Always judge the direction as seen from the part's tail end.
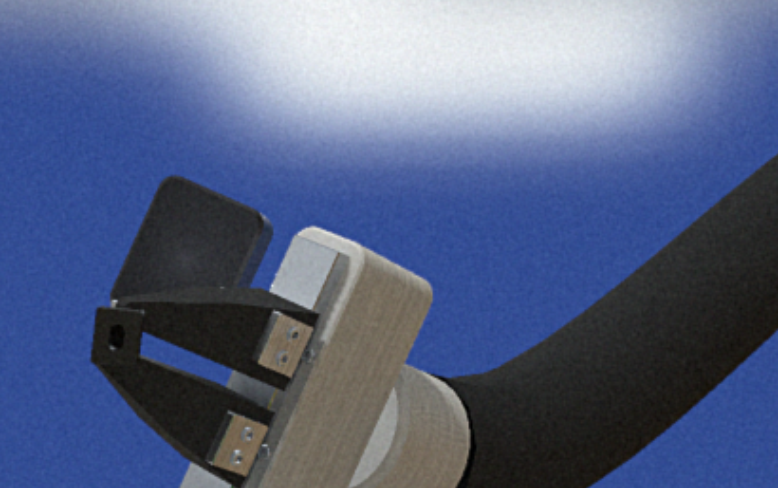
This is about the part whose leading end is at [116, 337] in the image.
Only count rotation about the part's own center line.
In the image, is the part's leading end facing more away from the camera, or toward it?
toward

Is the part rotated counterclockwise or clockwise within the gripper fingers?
clockwise
